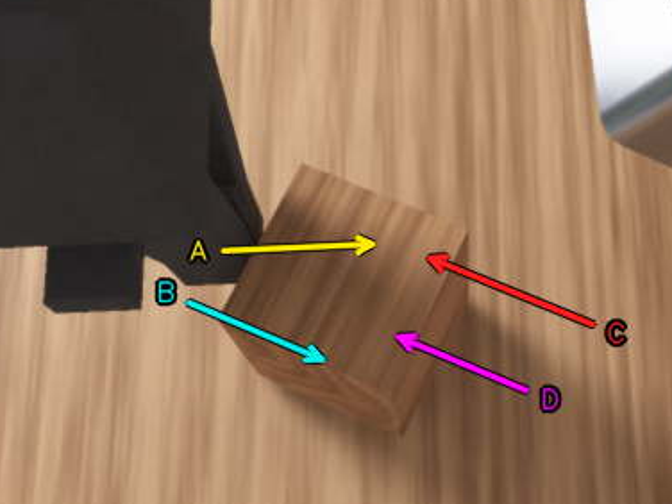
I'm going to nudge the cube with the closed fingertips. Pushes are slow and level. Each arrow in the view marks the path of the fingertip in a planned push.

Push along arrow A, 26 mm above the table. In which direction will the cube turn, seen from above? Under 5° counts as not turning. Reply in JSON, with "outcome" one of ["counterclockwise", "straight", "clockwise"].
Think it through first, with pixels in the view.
The push goes from [223, 250] to [372, 244].
In the view, it goes mostly right.
The center of mass is at [355, 308].
The push's line passes above the center of mass.
Pushing right, above the center of mass, turns it clockwise.
Answer: {"outcome": "clockwise"}
